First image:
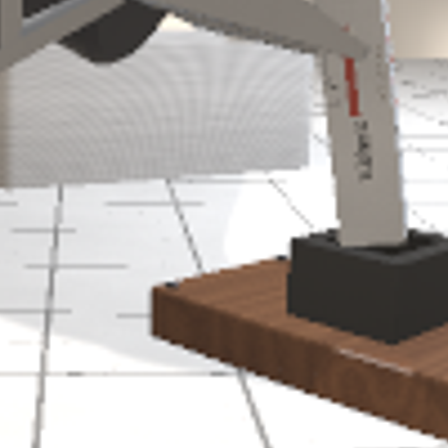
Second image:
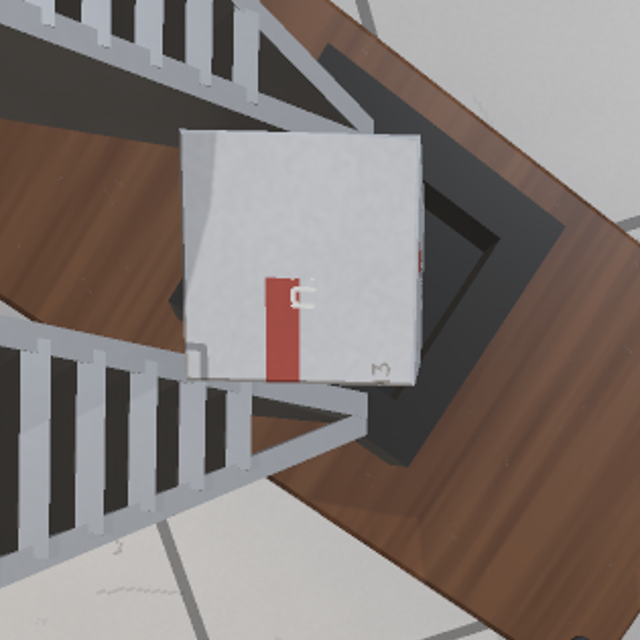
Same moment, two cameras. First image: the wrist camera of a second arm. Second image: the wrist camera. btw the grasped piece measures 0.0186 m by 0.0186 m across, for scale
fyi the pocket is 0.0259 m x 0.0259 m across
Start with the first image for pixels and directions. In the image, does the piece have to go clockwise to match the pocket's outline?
Yes.

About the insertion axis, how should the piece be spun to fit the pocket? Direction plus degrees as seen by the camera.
CW 32.9°

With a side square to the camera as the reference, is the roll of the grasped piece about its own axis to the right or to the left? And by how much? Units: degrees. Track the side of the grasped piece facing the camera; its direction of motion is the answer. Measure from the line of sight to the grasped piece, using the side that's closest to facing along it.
Unclear from this view: probably between 28.0° left and 4.0° right. A closer look or another angle would help.

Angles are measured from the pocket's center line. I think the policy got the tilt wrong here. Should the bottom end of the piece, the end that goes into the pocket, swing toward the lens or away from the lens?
toward

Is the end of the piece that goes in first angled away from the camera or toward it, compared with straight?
away

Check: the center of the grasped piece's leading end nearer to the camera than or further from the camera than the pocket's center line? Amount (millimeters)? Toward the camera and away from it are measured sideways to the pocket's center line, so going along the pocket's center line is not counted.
Nearer, 3.3 mm

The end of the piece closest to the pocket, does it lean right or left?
It leans right.

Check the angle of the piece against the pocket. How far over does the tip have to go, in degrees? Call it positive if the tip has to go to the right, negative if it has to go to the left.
-8.4°

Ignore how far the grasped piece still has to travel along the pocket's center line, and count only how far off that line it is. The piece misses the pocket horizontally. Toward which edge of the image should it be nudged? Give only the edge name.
right

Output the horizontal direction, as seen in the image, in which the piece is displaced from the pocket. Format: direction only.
left
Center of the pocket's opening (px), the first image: (383,240)
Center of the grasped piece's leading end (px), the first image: (375,235)
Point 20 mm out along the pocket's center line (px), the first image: (387,172)
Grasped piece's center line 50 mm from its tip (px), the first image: (357,64)
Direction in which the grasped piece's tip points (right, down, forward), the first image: [0.14, 0.98, 0.15]
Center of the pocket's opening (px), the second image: (369,263)
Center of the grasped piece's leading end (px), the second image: (353,287)
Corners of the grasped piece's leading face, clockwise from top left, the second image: (283,210), (424,214), (420,361), (283,357)
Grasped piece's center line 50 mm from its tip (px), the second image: (322,272)
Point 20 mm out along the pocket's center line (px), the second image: (386,239)
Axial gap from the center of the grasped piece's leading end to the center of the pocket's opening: 2.3 mm
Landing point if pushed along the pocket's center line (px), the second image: (351,289)
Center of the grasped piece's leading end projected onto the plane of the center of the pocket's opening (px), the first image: (374,242)
